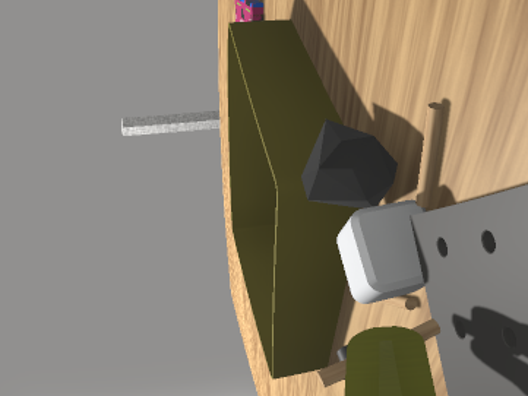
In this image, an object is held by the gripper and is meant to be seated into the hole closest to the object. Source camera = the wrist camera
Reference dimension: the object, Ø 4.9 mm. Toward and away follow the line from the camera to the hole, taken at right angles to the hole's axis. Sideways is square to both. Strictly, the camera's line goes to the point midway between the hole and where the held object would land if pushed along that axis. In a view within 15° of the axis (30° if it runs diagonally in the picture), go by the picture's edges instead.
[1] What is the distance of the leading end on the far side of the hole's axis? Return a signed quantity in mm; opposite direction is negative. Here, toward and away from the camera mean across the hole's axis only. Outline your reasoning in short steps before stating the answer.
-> Leading end at (435, 326), hole at (459, 329)
Gap along the axis ≈ 4.6 mm
Pushed straight in, it lands at (450, 321)
Its miss has a component of 6.7 px away from the camera
Scale that way ≈ 1.56 px/mm
Offset = 6.7 / 1.56 = 4.3 mm
Final answer: +4.3
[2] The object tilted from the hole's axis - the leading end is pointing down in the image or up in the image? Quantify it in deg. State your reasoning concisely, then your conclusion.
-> Leading end at (435, 326)
30 mm back along its center line: (338, 371)
If it were straight, that would be at (332, 353)
The difference has a component of 19.0 px down in the image
At about 3.65 px/mm, that's 19.0 / 3.65 = 5.2 mm
Its tail end leans asin(5.2 / 30) = 10° that way, so its leading end points up in the image
Final answer: 10 degrees up
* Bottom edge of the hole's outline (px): (462, 338)
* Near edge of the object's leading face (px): (438, 325)
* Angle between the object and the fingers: 65 degrees
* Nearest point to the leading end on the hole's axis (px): (445, 334)
